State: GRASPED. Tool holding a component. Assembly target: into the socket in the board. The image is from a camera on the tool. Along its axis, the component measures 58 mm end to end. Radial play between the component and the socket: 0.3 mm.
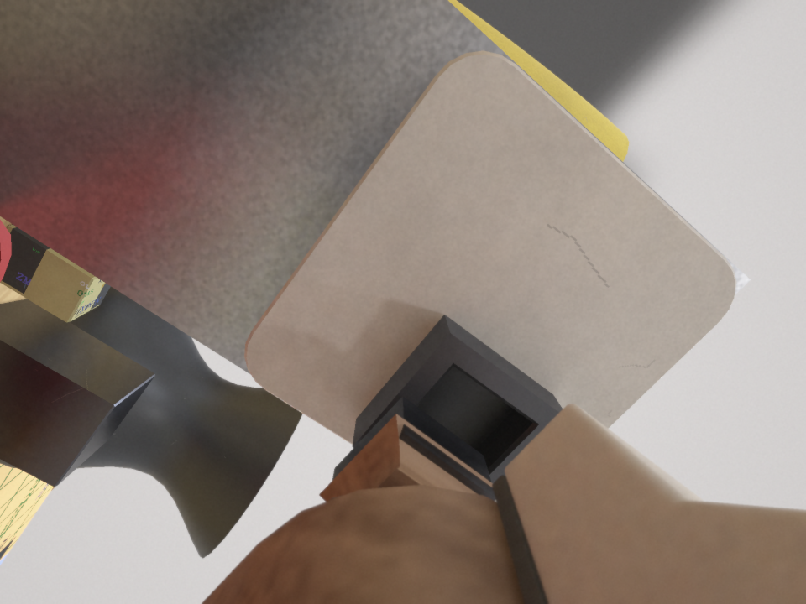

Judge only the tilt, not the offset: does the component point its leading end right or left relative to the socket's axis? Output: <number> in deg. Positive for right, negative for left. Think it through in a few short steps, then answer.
Leading end at [408, 458]
20 mm back along its center line: [413, 551]
If it were straight, that would be at [413, 551]
The difference has a component of 0.0 px left
At about 7.23 px/mm, that's 0.0 / 7.23 = 0.0 mm
Its tail end leans asin(0.0 / 20) = 0° that way
Answer: 0
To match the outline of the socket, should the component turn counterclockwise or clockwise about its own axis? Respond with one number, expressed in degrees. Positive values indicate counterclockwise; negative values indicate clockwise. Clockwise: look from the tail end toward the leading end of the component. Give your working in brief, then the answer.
Across its leading end, its midline runs from [370, 431] to [445, 484]
Matched to the socket, that would run from [368, 432] to [447, 483]
So it's rolled about 3° clockwise
Answer: 3
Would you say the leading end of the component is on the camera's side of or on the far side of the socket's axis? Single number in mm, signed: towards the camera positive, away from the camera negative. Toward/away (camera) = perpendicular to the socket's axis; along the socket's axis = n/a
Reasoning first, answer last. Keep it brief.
Leading end at [408, 458], socket at [460, 433]
Gap along the axis ≈ 4.2 mm
Pushed straight in, it lands at [408, 444]
Its miss has a component of 3.7 px away from the camera
Scale that way ≈ 4.55 px/mm
Offset = 3.7 / 4.55 = 0.8 mm
Answer: -0.8
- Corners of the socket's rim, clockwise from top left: [453, 367], [534, 424], [466, 493], [387, 442]
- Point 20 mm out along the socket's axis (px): [479, 514]
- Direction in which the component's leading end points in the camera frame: [-0.02, -0.31, 0.95]
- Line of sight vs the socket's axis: 35°
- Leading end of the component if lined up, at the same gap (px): [463, 447]
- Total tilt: 0°
